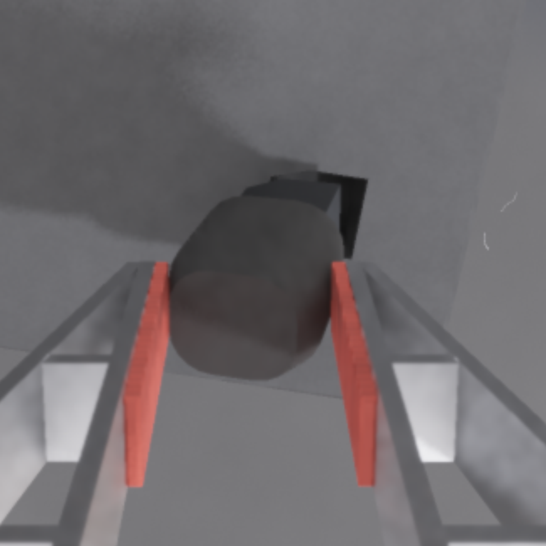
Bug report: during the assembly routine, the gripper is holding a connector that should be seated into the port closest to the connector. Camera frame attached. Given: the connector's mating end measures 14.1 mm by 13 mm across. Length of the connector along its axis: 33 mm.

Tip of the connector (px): [292, 219]
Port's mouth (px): [312, 212]
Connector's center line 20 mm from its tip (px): [259, 277]
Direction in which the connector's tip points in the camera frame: [0.26, -0.24, 0.94]
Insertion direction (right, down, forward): [0.01, -0.26, 0.97]
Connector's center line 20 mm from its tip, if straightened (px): [297, 281]

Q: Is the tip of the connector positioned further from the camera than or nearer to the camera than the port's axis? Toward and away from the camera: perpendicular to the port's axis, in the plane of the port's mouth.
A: Nearer

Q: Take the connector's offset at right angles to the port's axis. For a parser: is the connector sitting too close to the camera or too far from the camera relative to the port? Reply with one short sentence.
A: It is too close to the camera.

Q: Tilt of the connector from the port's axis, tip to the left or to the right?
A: Right

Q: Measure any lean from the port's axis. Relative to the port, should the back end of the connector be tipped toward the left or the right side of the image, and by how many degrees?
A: Toward the right side, 14 degrees

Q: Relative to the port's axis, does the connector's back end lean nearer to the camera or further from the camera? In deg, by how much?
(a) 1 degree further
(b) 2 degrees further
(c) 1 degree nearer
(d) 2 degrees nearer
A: d

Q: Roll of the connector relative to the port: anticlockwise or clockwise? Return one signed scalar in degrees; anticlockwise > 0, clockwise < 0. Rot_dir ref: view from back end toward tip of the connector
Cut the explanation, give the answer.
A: +9

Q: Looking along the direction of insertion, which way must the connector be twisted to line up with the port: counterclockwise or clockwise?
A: clockwise
